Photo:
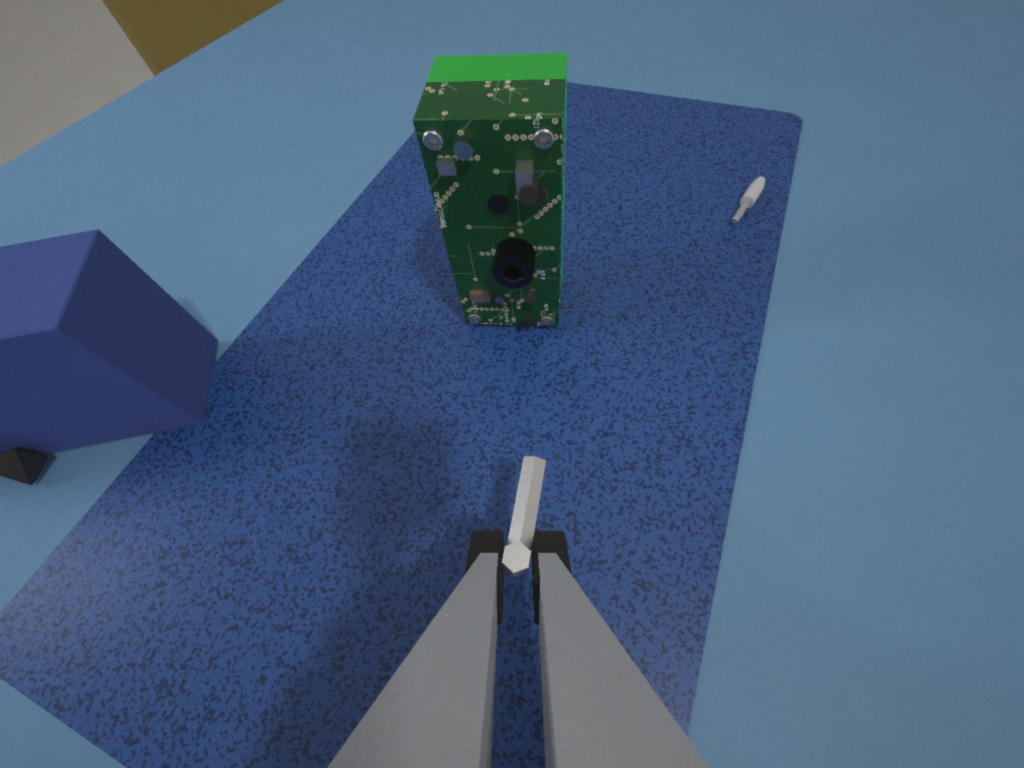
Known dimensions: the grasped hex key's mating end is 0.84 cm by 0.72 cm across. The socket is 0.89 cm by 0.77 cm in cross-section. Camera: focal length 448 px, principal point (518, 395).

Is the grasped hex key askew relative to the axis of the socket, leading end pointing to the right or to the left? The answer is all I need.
Right

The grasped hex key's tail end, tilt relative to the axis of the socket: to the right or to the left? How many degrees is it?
Left, 5°

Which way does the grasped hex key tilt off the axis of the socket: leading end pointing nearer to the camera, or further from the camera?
Nearer

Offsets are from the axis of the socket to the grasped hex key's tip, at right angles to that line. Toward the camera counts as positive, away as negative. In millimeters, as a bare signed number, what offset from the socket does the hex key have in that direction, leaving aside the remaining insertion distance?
-6

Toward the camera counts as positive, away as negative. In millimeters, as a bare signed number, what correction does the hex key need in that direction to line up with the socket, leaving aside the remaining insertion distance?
6

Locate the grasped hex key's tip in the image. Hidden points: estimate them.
(535, 459)

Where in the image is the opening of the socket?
(512, 273)

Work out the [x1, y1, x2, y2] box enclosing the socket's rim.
[502, 265, 522, 281]

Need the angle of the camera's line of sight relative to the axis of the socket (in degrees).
46°

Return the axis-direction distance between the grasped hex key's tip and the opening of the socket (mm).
74 mm

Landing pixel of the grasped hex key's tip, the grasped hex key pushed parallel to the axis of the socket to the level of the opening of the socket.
(548, 288)

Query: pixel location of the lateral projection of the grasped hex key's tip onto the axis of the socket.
(489, 447)
